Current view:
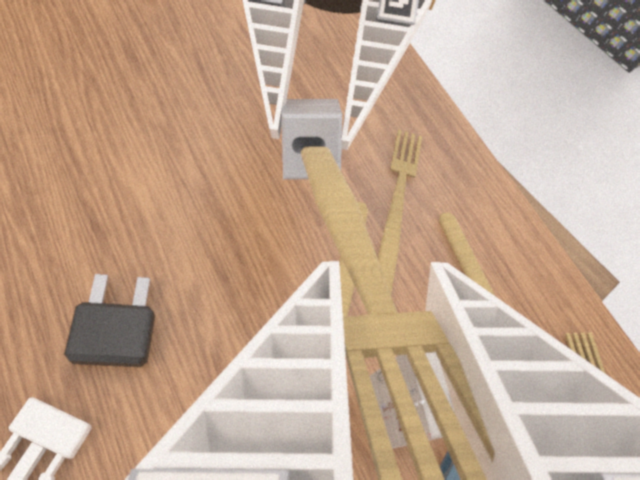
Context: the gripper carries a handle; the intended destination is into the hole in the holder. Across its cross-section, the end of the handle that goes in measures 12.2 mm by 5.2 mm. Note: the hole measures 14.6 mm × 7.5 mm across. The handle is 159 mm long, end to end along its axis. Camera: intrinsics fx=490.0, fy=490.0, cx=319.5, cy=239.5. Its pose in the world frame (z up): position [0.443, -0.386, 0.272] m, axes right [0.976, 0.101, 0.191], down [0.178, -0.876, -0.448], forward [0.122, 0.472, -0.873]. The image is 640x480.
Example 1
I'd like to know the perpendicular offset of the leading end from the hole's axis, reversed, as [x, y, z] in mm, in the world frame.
[-2.5, -0.2, -0.3]

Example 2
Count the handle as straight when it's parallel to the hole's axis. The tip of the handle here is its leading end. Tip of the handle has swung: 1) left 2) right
1

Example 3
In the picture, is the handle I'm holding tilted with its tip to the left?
Yes

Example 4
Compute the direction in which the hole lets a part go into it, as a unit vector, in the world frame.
[0.01, 0.81, -0.59]

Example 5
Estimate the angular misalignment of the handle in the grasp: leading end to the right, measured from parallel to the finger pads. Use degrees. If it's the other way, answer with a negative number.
-7.5
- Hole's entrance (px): (308, 145)
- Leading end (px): (314, 150)
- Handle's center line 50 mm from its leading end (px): (332, 192)
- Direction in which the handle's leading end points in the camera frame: [-0.12, -0.43, 0.89]
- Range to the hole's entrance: 21.4 cm
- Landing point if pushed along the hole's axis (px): (314, 145)
